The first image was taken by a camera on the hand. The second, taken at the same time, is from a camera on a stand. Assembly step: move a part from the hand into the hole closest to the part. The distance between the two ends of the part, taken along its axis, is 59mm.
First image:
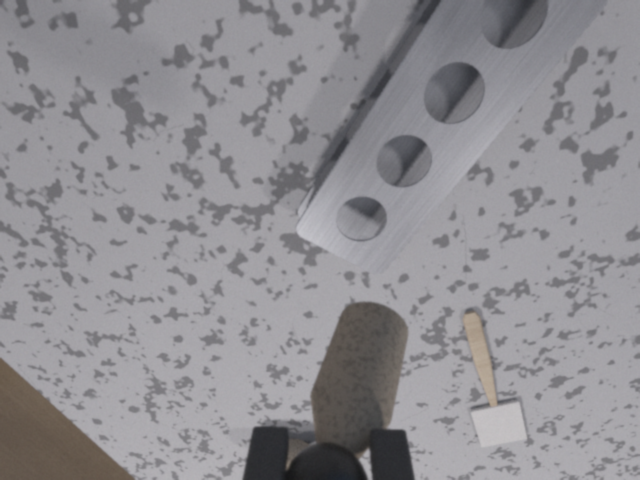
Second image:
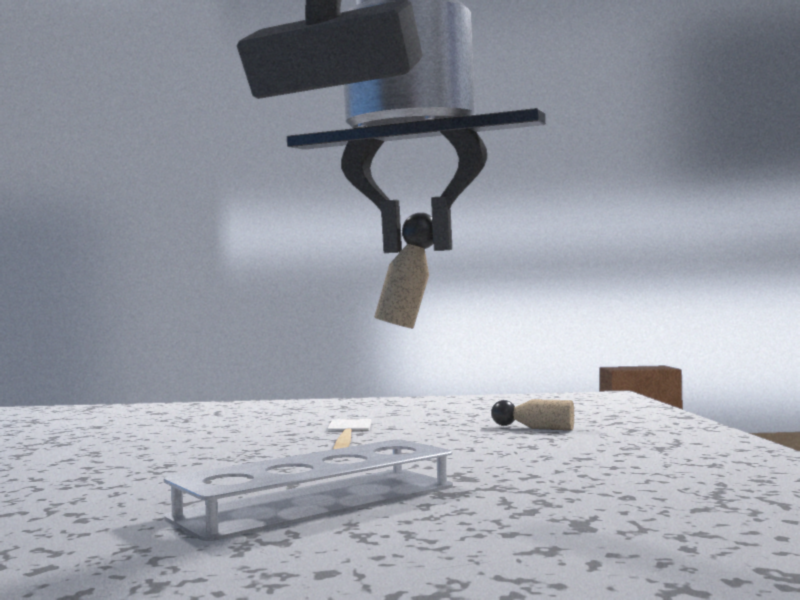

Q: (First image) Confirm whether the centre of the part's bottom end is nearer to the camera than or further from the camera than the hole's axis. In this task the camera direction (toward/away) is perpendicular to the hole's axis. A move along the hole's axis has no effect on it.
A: Further
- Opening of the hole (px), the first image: (361, 219)
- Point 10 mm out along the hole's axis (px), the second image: (394, 430)
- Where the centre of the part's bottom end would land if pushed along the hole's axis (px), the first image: (361, 224)
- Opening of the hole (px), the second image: (394, 450)
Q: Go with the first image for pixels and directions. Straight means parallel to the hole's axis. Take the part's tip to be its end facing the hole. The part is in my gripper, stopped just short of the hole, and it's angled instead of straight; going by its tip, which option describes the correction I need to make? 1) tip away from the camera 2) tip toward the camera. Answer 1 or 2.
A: 1
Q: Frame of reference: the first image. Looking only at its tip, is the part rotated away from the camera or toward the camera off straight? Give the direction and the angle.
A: Toward the camera, 3°
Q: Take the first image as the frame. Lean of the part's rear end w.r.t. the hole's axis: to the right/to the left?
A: Left
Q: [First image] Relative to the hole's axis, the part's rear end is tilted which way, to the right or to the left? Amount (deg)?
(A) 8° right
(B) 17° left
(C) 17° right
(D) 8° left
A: B
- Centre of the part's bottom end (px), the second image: (393, 323)
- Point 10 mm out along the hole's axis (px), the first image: (362, 230)
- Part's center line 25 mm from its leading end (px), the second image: (407, 276)
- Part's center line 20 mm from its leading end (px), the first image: (358, 379)
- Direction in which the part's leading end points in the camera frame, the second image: [-0.28, 0.96, 0.02]
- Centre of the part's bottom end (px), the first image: (373, 326)
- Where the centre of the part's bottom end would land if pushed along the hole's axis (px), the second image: (396, 449)
